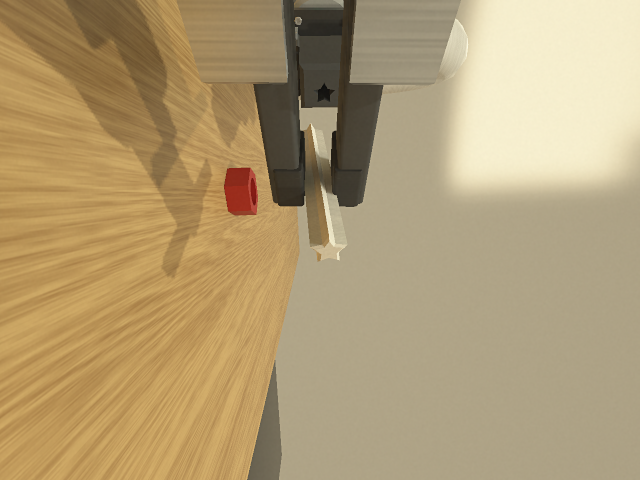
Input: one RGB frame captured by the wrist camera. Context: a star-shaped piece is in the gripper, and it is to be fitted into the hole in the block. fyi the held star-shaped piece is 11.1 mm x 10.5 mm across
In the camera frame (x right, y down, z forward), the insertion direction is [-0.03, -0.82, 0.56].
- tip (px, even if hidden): [310, 133]
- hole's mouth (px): [324, 93]
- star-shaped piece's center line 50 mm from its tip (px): [319, 192]
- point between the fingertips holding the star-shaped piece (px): [318, 185]
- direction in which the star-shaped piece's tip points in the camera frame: [-0.09, -0.68, 0.73]
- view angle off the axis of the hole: 30°
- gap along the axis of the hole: 37.0 mm
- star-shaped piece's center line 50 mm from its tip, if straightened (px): [312, 214]
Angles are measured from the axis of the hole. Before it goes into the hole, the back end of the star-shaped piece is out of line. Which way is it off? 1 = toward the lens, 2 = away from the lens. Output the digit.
1
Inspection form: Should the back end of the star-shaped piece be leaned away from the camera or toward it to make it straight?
The back end should be leaned 12° away from the camera.
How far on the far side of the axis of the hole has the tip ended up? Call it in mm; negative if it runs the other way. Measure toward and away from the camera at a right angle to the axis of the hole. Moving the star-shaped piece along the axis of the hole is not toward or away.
-1.6
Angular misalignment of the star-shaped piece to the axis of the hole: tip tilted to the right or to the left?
left
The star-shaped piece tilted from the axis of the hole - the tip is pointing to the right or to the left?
left
